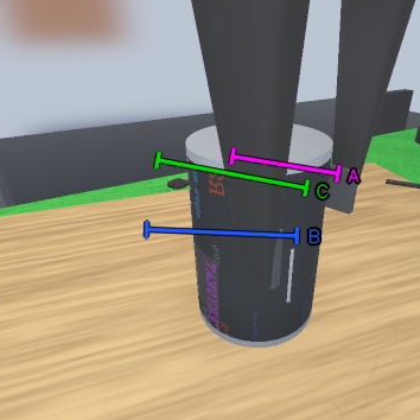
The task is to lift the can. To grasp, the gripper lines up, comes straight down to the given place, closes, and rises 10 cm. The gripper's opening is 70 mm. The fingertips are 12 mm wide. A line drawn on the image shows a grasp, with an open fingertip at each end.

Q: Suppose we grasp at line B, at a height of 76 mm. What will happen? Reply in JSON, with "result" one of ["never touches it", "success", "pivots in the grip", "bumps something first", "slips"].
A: {"result": "bumps something first"}
